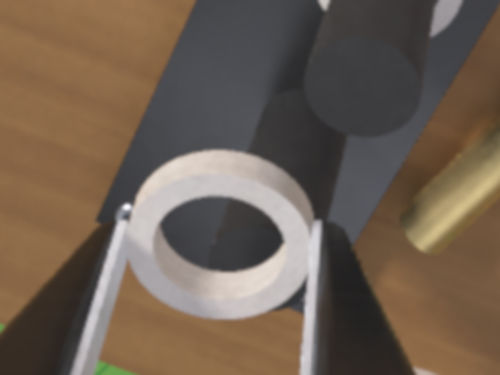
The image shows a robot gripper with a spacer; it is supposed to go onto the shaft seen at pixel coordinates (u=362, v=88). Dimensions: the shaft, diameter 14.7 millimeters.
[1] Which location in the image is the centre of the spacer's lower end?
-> (224, 222)

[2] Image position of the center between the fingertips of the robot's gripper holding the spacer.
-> (221, 232)

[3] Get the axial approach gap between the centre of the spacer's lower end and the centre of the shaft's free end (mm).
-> 8.9

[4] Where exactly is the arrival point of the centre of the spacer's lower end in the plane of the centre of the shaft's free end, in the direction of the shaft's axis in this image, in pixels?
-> (240, 177)

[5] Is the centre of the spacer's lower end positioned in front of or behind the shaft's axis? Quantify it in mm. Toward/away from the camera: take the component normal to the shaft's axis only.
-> 19.0 mm behind

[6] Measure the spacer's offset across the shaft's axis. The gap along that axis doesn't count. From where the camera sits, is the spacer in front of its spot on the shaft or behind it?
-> behind
